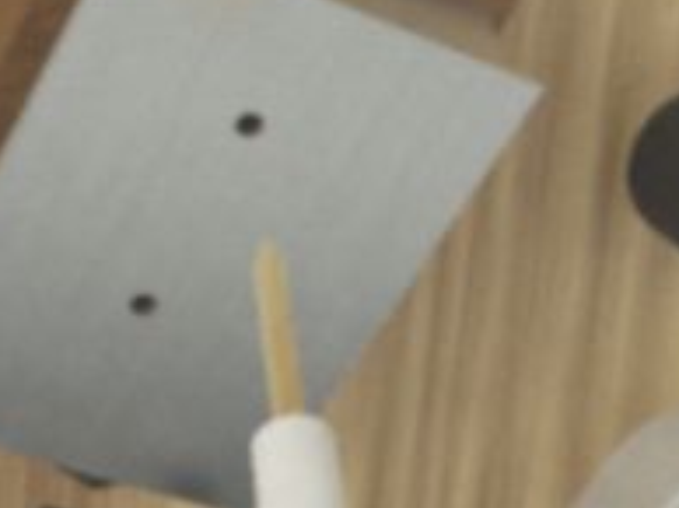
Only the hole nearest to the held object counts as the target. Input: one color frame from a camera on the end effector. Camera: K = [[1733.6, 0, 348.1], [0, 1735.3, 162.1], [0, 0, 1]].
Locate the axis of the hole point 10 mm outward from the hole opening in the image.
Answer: (255, 170)

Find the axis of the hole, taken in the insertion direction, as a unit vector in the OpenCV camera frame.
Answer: [-0.12, -0.58, 0.80]

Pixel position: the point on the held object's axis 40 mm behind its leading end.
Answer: (299, 486)

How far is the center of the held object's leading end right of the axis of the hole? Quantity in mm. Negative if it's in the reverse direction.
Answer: 0

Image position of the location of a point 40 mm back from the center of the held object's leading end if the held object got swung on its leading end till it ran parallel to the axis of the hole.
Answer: (299, 486)

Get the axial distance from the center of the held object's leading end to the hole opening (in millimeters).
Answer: 24 mm

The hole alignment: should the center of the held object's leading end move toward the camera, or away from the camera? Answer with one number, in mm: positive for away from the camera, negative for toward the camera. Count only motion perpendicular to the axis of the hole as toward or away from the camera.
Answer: 0

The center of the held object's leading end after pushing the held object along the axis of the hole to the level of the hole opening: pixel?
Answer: (250, 124)

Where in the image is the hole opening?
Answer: (249, 125)

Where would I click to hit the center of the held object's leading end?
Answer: (265, 239)

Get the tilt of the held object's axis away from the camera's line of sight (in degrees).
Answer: 38.6 degrees
